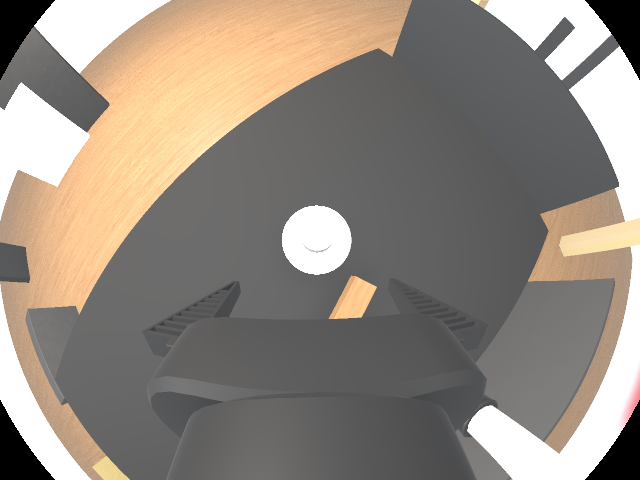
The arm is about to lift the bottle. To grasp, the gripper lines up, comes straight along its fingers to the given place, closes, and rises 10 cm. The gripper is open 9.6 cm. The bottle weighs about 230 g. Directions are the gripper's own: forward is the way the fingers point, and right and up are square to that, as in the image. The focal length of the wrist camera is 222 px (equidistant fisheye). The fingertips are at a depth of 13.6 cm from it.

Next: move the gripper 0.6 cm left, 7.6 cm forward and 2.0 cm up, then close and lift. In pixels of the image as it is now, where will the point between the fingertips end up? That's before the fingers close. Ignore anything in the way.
[306, 226]

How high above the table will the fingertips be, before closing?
9.2 cm

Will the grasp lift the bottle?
Yes
